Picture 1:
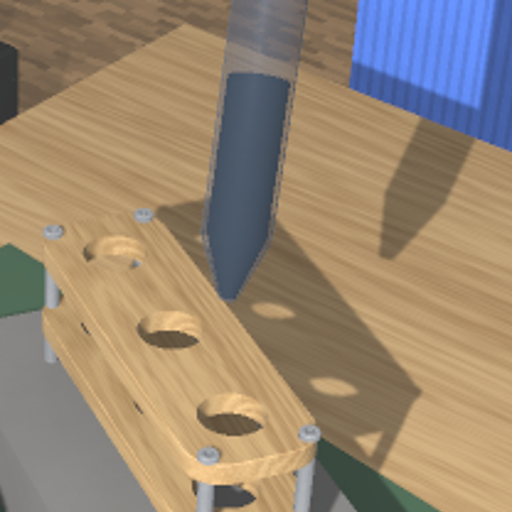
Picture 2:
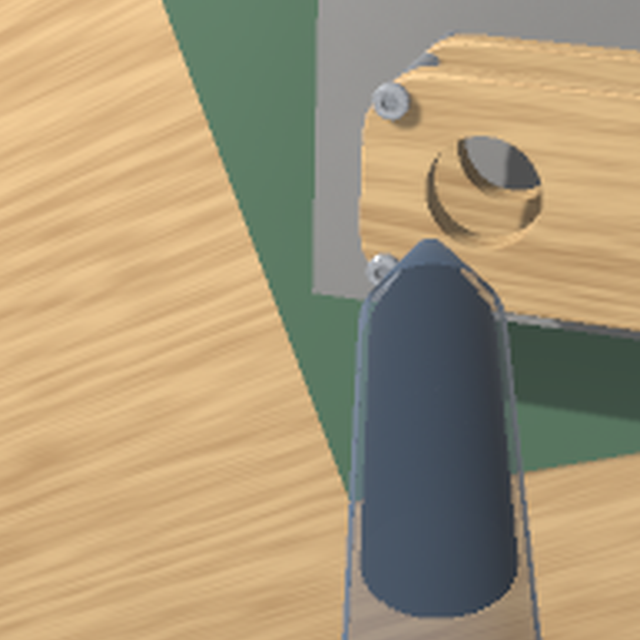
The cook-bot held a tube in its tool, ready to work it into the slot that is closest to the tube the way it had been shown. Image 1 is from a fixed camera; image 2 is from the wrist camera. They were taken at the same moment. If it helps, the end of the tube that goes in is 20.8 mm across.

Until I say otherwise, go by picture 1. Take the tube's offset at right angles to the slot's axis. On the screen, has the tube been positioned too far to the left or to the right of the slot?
It has been positioned too far to the left.

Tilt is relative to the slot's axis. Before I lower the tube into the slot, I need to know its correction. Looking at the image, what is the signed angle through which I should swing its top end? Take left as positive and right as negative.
4°

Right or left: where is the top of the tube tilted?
right

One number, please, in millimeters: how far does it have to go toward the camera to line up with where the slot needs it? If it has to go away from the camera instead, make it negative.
-2.2 mm

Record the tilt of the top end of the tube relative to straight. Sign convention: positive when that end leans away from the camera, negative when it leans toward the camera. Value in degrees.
18°
